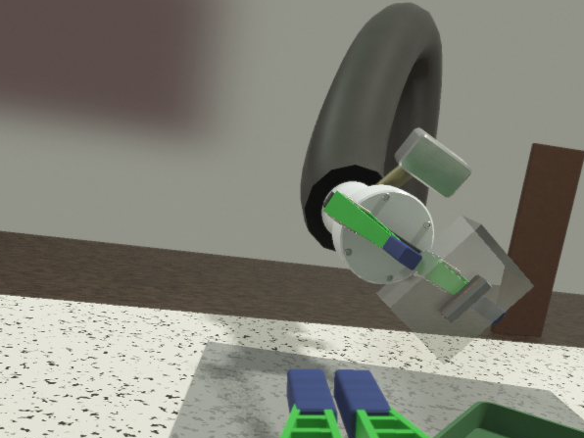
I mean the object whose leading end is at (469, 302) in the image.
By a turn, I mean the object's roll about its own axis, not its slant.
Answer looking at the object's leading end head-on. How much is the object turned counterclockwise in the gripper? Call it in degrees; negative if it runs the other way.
-13
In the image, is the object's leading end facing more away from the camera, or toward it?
toward
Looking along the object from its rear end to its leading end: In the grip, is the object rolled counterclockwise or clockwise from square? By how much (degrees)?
counterclockwise, 13 deg
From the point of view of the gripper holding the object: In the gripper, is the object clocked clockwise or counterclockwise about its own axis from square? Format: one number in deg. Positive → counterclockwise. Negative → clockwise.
13
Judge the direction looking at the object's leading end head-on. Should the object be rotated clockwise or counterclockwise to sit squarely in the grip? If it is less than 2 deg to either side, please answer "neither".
counterclockwise
